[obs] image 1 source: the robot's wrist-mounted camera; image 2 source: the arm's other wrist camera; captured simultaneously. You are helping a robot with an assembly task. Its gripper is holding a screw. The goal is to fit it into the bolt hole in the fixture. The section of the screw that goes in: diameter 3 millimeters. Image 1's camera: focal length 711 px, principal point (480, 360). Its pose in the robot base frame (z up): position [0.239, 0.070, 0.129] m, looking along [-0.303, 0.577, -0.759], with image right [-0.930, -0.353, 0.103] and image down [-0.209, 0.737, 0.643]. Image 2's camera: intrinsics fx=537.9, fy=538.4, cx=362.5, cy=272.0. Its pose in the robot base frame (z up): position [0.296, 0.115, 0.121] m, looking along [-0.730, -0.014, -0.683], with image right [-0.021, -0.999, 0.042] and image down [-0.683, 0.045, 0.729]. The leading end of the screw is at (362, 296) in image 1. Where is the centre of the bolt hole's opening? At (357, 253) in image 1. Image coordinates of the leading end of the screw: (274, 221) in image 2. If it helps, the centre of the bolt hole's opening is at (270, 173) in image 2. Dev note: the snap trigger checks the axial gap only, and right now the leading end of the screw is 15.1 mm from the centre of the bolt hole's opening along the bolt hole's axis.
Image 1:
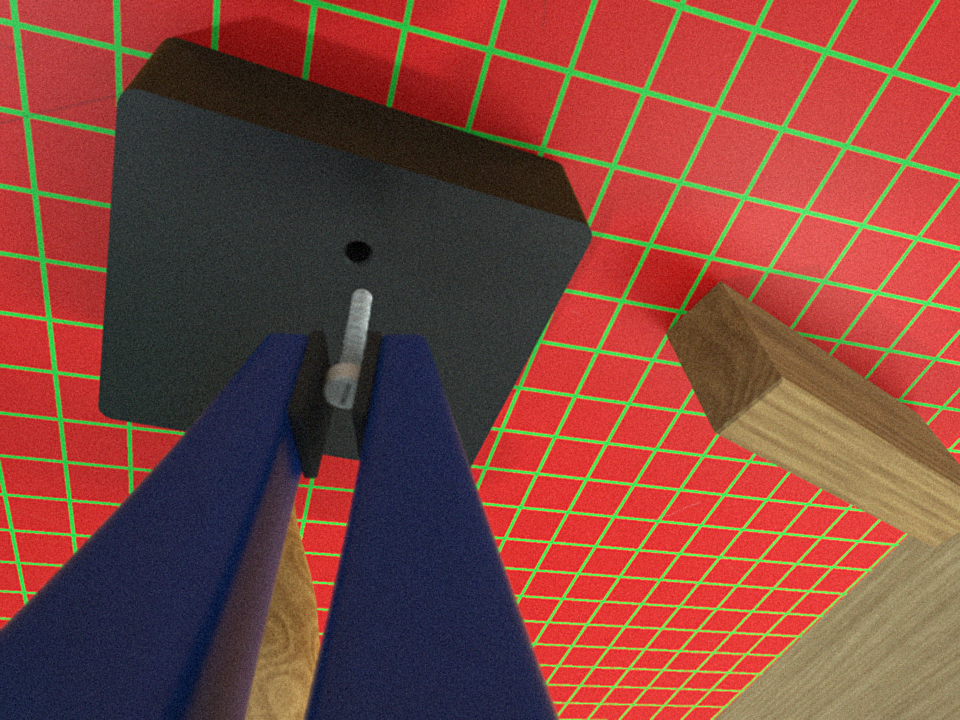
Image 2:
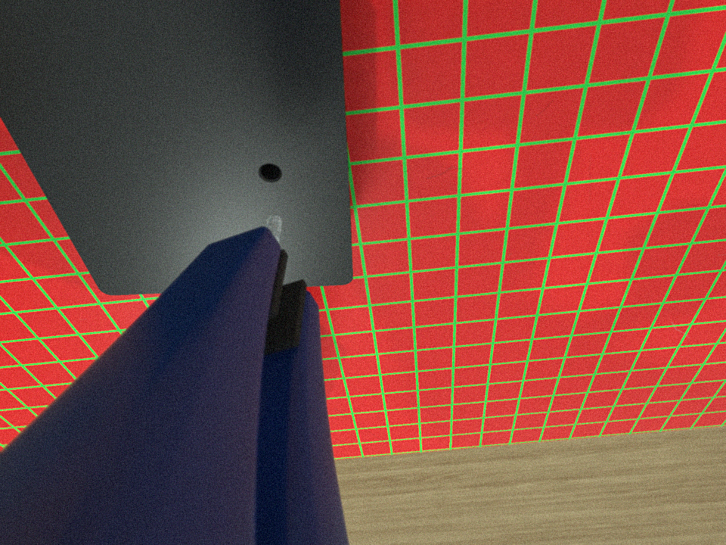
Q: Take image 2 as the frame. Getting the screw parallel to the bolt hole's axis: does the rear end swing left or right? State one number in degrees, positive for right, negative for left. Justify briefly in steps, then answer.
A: Tip at (274, 221)
10 mm back along its center line: (269, 253)
If it were straight, that would be at (271, 256)
The difference has a component of 2.3 px left
At about 5.46 px/mm, that's 2.3 / 5.46 = 0.4 mm
Its rear end leans asin(0.4 / 10) = 2° that way, so its tip points right
So: +2
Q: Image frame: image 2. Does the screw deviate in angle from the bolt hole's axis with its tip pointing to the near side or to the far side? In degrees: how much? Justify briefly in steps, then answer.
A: If it were straight, the screw would be seen about 42° from end-on
It's seen about 38° from end-on
Its rear end leans 42 - 38 = 4° to the near side, so its tip points to the far side
So: Far side, 4 degrees
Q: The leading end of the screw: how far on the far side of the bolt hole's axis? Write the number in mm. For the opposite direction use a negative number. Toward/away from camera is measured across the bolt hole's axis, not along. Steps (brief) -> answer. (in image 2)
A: Image 2: tip at (274, 221), bolt hole at (270, 173)
Image 1: tip at (362, 296), bolt hole at (357, 253)
Let g be the gap along the axis, d the offset away from image 2's camera, and s the offset to the right in image 2
s ≈ 2.0 mm
In image 2 it looks 9.2 mm out along the axis: 0.6 g + 0.8 d - 0.01 s = 9.2
In image 1 it looks 1.0 mm across the axis (right is positive): 0.9 d + 0.43 s = 1.0
Solving: g = 15.2 mm, d = 0.2 mm
So: +0.2
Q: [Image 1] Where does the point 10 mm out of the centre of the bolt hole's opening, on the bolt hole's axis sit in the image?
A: (356, 286)
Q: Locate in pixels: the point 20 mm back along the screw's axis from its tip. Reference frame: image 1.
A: (347, 385)
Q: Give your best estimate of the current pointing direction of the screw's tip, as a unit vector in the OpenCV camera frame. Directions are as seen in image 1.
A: [-0.03, -0.65, 0.76]
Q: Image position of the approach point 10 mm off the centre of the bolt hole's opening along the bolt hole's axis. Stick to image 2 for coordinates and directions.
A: (266, 202)
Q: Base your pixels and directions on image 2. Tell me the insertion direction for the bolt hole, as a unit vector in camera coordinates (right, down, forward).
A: [-0.04, -0.73, 0.68]
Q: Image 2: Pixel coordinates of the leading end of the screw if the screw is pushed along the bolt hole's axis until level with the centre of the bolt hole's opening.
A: (279, 174)
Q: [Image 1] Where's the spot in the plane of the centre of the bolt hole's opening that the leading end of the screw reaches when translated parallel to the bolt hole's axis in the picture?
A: (364, 244)
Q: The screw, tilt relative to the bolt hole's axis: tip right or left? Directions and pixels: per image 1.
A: Right
